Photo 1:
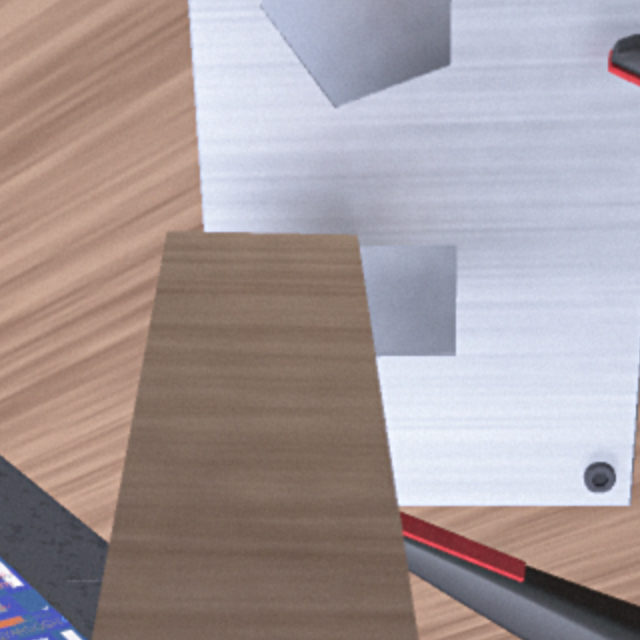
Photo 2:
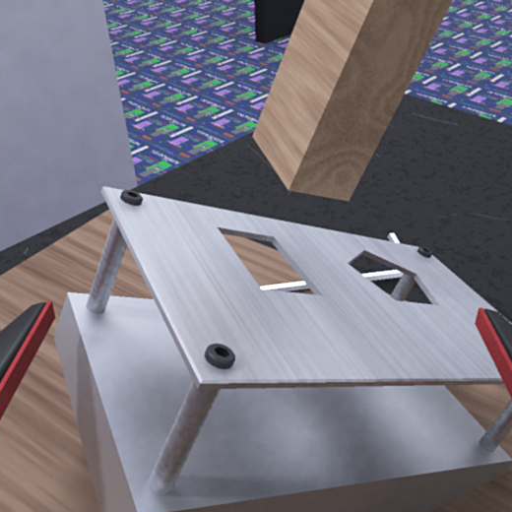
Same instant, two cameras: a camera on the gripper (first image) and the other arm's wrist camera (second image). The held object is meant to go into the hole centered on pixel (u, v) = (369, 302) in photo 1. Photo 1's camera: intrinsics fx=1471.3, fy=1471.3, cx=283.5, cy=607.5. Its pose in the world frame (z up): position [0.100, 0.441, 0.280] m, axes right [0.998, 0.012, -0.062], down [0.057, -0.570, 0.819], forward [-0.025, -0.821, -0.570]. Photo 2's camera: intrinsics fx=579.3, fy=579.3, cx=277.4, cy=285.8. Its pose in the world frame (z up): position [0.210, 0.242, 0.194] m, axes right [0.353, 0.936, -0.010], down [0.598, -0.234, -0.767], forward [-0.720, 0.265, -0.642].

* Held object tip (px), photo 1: (261, 291)
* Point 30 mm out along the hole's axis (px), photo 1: (361, 365)
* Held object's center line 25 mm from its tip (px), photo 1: (260, 361)
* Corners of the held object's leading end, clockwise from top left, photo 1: (166, 230), (357, 234), (351, 350), (169, 346)
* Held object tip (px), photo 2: (299, 167)
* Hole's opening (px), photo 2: (268, 260)
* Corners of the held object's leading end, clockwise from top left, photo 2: (252, 136), (307, 148), (348, 201), (288, 190)
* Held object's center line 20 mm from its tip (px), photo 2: (332, 93)
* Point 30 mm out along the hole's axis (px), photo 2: (321, 147)
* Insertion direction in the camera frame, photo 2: [-0.40, 0.81, 0.42]
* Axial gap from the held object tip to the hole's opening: 20 mm
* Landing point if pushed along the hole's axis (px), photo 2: (268, 234)
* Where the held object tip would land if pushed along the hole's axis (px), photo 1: (274, 255)
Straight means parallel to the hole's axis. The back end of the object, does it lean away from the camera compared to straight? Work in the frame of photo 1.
Yes
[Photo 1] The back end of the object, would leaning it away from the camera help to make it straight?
No
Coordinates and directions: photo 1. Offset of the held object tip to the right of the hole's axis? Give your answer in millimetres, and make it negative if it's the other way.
-16
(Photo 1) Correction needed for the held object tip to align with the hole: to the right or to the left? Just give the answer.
Right
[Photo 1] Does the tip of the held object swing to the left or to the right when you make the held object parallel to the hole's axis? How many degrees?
6° right
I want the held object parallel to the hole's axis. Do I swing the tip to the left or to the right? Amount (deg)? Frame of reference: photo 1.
6° right
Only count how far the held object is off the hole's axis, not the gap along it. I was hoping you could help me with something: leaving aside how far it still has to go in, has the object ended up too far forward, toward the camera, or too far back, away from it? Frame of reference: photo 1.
forward
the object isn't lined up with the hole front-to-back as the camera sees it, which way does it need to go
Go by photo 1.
back, away from the camera
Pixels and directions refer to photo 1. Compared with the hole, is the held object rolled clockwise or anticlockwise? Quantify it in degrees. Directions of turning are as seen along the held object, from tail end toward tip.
4° clockwise
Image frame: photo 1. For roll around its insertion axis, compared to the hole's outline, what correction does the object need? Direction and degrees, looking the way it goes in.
Counterclockwise 4°
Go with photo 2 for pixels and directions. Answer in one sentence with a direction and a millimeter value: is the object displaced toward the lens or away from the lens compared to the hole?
It is displaced 16 mm away from the lens.
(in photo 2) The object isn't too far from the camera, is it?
Yes, it is.
